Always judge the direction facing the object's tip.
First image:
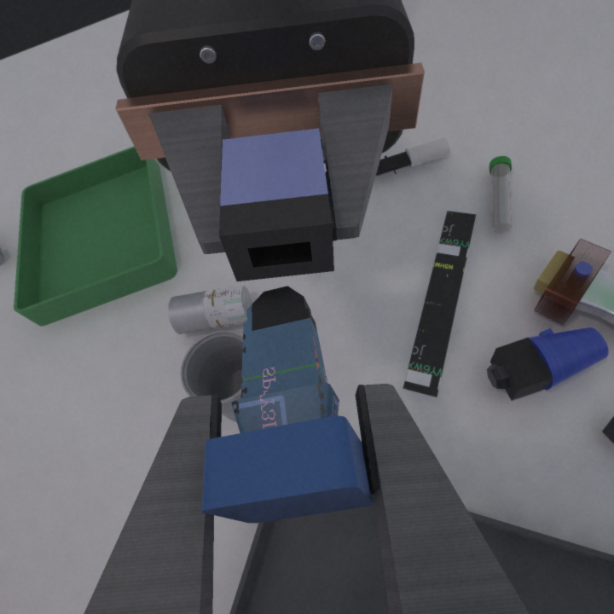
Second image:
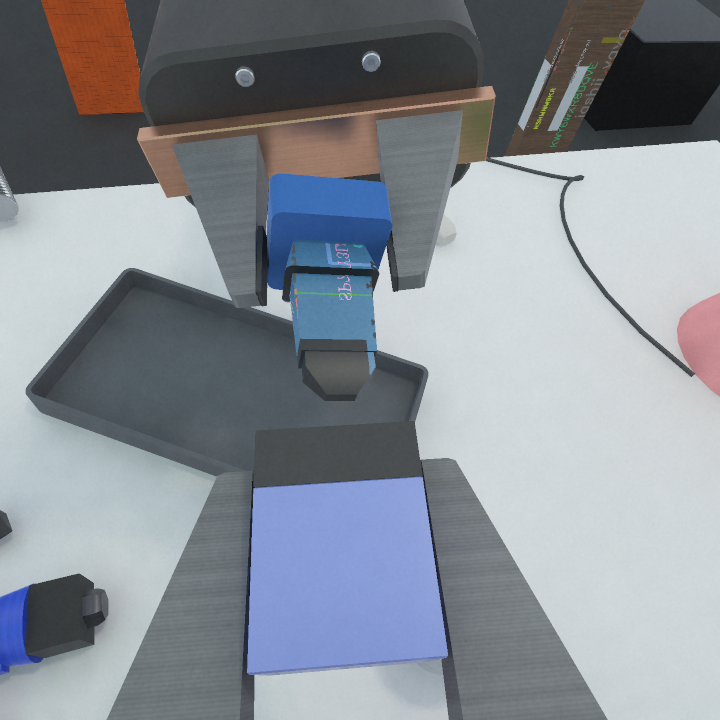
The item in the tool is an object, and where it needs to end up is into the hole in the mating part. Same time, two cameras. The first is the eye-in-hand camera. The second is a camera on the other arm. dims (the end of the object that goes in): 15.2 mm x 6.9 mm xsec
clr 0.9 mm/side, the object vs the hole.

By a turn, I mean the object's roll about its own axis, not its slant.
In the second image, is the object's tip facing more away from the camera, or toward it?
toward
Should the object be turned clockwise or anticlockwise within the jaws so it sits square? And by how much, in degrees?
15 deg anticlockwise
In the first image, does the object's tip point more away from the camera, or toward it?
away
